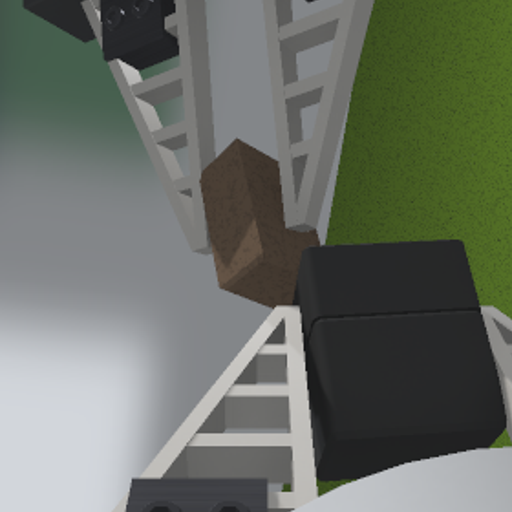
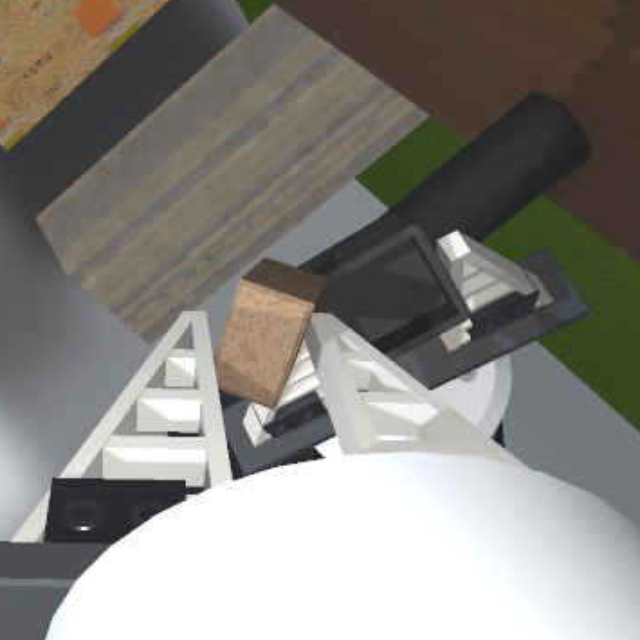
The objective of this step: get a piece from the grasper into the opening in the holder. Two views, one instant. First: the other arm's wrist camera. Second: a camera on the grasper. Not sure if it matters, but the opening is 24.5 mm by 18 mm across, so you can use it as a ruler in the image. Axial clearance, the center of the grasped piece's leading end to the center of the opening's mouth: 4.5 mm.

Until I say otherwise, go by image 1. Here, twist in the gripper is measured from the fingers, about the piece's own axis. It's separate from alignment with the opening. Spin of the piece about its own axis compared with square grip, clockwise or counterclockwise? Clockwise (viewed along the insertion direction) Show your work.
Across its tip, its midline runs from (258, 303) to (296, 274)
Square in the fingers, that would run from (253, 300) to (300, 277)
So it's rolled about 16° clockwise
Answer: Clockwise
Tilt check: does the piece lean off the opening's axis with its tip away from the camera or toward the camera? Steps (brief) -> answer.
Tip at (276, 288)
30 mm back along its center line: (250, 176)
If it were straight, that would be at (261, 168)
The difference has a component of 4.9 px away from the camera
At about 3.09 px/mm, that's 4.9 / 3.09 = 1.6 mm
Its tail end leans asin(1.6 / 30) = 3° that way, so its tip points toward the camera
Answer: Toward
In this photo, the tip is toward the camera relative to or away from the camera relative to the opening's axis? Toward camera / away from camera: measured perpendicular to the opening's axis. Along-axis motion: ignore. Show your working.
Image 1: tip at (276, 288), opening at (372, 276)
Image 2: tip at (279, 311), opening at (379, 307)
Let g be the gap along the axis, d the offset away from image 1's camera, and s the offset to the right in image 1
s ≈ -18.1 mm
In image 1 it looks 1.3 mm out along the axis: 0.86 g - 0.52 d - 0.04 s = 1.3
In image 2 it looks -7.8 mm out along the axis: 0.22 g - 0.96 d + 0.15 s = -7.8
Solving: g = 4.5 mm, d = 6.3 mm
Answer: Away
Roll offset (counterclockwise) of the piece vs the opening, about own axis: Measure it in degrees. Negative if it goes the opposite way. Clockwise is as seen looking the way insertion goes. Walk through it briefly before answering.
Across its tip, its midline runs from (258, 303) to (296, 274)
Matched to the opening, that would run from (275, 304) to (278, 272)
So it's rolled about 40° counterclockwise
Answer: 40
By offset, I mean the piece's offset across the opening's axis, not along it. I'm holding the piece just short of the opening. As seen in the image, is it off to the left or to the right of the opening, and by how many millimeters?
To the left, 18.1 mm
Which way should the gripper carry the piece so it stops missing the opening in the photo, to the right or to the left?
It should carry it to the right.
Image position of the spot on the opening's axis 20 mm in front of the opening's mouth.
(356, 189)
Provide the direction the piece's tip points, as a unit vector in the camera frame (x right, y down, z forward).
[0.17, 0.84, -0.51]
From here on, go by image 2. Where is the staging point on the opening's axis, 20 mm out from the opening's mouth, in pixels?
(390, 329)
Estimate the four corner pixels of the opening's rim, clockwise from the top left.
(300, 300), (413, 235), (460, 313), (346, 374)
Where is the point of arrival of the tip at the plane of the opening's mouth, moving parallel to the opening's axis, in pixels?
(280, 307)
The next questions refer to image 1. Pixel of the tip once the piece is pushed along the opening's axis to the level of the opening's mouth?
(279, 308)
